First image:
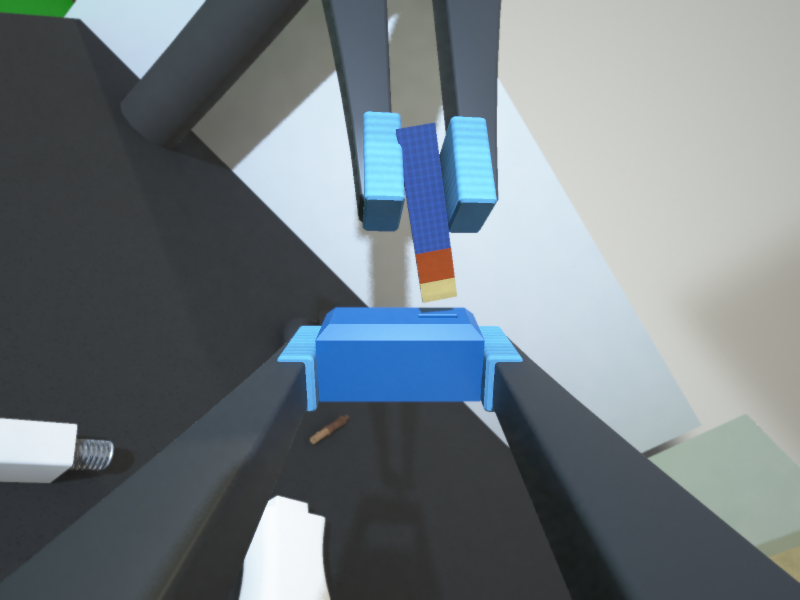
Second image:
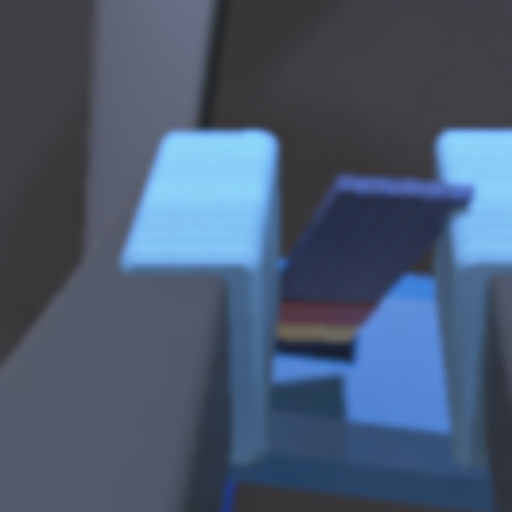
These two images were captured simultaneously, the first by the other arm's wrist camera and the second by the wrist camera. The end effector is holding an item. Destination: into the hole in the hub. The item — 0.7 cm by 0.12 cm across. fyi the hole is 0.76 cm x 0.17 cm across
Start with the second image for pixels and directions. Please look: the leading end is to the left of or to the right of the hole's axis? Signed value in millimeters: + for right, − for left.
-0.2
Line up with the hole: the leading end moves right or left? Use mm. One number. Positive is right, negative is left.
0.2
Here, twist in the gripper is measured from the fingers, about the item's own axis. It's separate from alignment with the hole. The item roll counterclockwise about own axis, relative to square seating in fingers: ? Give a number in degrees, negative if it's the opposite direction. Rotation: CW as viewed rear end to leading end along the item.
-0.2
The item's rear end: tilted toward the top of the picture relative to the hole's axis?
no
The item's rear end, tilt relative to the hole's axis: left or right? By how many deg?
right, 9.2°
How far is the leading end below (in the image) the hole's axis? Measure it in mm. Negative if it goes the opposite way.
-0.1
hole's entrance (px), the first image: (438, 315)
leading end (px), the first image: (439, 298)
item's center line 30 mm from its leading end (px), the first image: (417, 141)
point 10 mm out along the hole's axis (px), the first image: (439, 268)
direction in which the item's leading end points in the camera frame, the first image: [0.16, 0.93, 0.33]
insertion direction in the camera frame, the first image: [0.00, 0.94, 0.34]
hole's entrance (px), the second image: (301, 344)
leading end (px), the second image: (298, 330)
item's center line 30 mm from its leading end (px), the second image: (395, 202)
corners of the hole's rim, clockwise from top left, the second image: (249, 326), (356, 339), (353, 363), (245, 350)
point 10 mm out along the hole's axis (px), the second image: (302, 306)
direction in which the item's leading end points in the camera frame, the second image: [-0.18, 0.41, 0.89]
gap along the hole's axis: 3.7 mm
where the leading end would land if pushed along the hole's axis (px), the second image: (298, 343)
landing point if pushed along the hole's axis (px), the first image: (439, 316)
